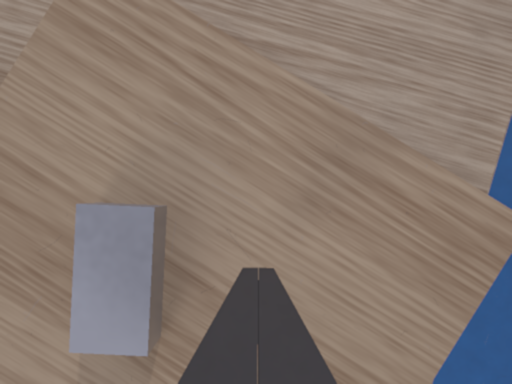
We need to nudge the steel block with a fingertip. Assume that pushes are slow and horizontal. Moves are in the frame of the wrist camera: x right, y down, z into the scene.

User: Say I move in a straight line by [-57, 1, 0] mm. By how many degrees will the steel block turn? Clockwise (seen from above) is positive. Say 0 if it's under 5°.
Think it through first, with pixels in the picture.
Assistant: The push goes from [258, 273] to [130, 276].
In the picture, it goes mostly left.
The center of mass is at [121, 274].
The push's line passes through the center of mass.
Pushing left, through the center of mass, slides it with almost no turn.
Answer: 0

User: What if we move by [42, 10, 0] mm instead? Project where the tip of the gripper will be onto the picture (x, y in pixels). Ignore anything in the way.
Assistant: [351, 296]

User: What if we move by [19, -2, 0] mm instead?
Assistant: [300, 269]

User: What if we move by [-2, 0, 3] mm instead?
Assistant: [253, 272]

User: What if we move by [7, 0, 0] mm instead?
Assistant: [274, 273]

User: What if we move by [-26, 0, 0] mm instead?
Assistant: [198, 273]

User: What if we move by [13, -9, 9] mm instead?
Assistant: [285, 249]
